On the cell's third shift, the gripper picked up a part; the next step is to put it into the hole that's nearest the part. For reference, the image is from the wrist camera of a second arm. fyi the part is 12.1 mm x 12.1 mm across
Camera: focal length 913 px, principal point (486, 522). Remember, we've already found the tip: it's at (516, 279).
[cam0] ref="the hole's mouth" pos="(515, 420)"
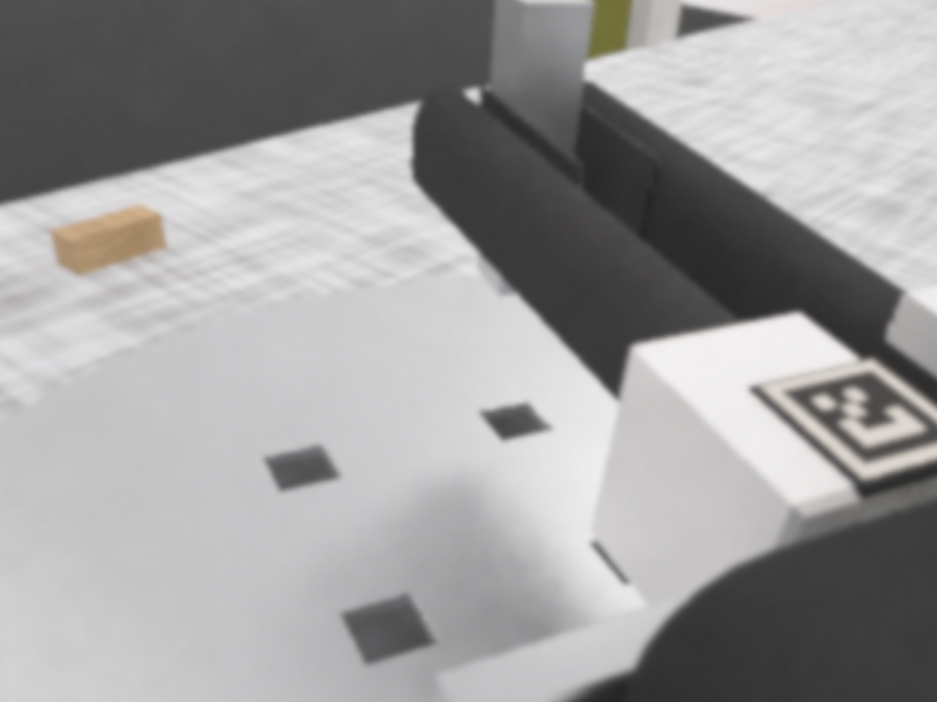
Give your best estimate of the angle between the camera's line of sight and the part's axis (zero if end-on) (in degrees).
65°

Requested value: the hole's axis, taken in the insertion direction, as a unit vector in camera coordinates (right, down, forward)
[-0.06, 0.77, 0.63]

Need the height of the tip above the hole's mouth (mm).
30.3 mm

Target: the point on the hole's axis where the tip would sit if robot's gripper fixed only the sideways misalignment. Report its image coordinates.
(527, 289)

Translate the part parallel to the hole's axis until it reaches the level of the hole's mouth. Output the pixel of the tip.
(505, 409)

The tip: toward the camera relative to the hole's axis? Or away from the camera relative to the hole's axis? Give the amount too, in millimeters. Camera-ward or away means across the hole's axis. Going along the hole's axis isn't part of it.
Away, 4.1 mm

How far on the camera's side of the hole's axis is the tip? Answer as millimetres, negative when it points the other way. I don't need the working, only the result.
-4.1

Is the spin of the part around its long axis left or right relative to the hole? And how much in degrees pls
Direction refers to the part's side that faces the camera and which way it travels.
Left, 5°

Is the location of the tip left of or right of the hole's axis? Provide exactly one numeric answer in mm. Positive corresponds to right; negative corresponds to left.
-2.4

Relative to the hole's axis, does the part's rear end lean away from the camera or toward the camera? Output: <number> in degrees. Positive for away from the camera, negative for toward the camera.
-1

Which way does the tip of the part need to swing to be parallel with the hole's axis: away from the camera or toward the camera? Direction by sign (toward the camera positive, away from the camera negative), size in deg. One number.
1
